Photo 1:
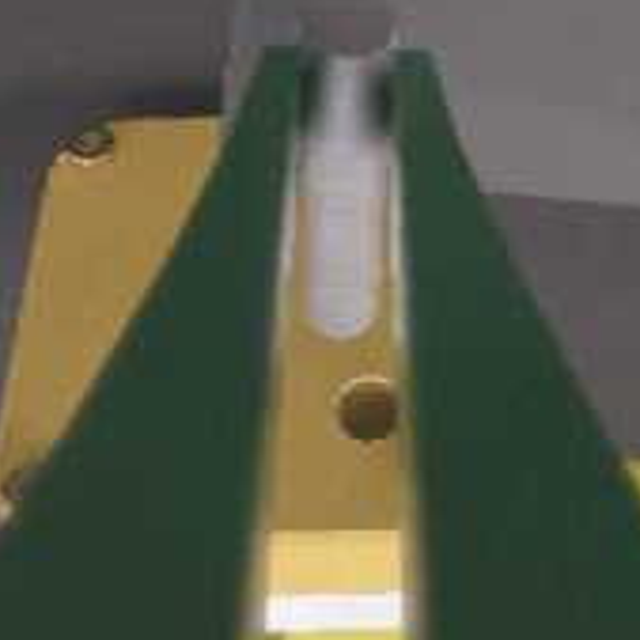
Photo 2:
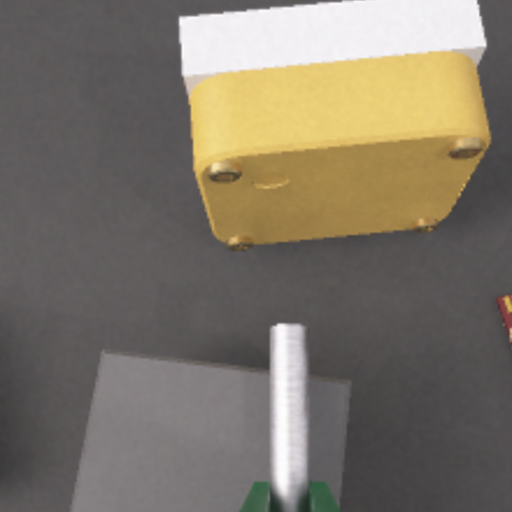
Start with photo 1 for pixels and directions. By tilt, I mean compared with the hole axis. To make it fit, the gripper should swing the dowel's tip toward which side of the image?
Right

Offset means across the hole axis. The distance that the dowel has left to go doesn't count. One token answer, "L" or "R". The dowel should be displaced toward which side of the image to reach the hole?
R

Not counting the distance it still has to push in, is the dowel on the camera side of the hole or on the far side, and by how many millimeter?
On the camera side, 4 mm.

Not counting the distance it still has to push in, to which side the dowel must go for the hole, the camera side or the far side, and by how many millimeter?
To the far side, 4 mm.
